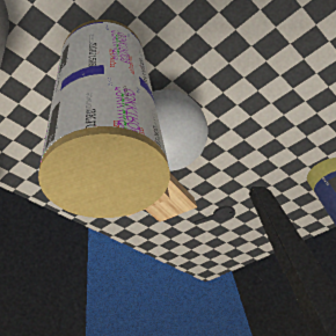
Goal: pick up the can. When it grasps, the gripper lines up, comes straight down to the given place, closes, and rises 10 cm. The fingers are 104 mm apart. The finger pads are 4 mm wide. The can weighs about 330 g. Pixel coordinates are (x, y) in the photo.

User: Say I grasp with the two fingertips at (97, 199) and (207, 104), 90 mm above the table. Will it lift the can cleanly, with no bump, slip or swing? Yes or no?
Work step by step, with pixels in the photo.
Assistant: Way in: clear.
The fingers overlap it by 32 mm from their tips.
They meet a corner or a slope.
That's too steep for friction to hold.
Answer: No
